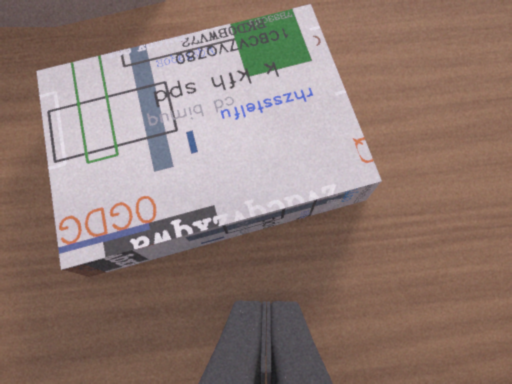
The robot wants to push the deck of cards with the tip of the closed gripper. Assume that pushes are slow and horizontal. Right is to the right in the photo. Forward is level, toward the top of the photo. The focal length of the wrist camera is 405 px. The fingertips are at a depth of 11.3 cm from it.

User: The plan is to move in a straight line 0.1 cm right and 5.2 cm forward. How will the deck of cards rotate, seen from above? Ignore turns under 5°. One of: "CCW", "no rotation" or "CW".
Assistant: CCW

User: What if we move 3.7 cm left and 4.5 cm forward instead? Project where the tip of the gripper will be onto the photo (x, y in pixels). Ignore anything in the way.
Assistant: [148, 176]
